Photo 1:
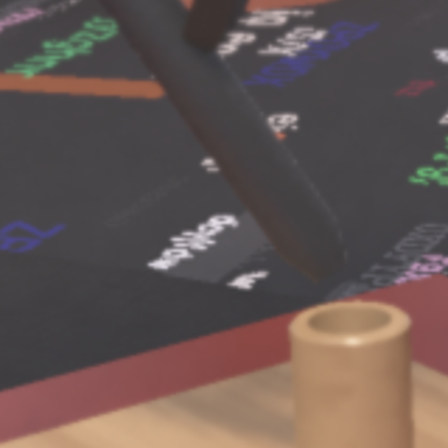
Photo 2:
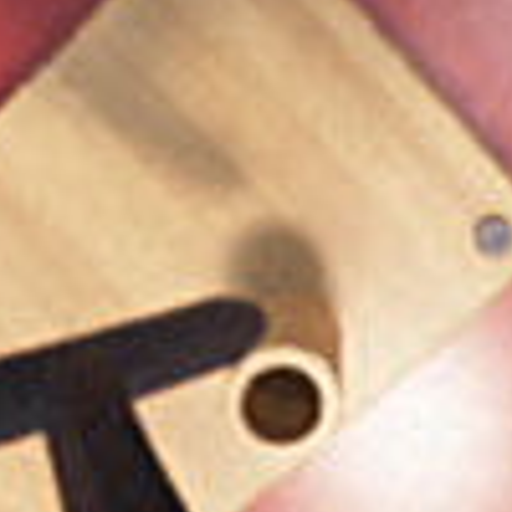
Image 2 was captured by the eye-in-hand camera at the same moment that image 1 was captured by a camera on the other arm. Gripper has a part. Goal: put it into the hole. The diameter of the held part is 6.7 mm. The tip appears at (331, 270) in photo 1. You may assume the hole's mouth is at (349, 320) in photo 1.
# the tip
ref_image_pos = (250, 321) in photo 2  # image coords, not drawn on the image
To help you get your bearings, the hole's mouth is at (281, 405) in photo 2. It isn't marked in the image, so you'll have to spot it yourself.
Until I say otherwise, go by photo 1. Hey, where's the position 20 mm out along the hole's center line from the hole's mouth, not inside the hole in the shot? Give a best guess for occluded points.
(341, 122)
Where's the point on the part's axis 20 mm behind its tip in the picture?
(217, 109)
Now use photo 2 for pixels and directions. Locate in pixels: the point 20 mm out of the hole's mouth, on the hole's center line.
(268, 489)
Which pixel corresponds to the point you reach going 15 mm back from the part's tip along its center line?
(141, 357)
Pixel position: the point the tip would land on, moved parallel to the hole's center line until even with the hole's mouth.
(252, 315)
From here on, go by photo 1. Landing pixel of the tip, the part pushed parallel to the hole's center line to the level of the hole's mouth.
(332, 291)
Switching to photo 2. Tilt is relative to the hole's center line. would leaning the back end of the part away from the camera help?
no
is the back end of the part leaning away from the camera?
yes
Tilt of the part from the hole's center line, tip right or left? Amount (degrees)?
32° right
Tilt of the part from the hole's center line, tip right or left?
Right
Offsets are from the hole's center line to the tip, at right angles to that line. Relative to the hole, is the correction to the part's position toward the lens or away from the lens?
Away from the lens
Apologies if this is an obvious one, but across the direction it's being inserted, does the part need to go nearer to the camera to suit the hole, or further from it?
further
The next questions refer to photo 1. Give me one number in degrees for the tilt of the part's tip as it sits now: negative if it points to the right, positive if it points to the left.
-32°
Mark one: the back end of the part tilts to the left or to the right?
left
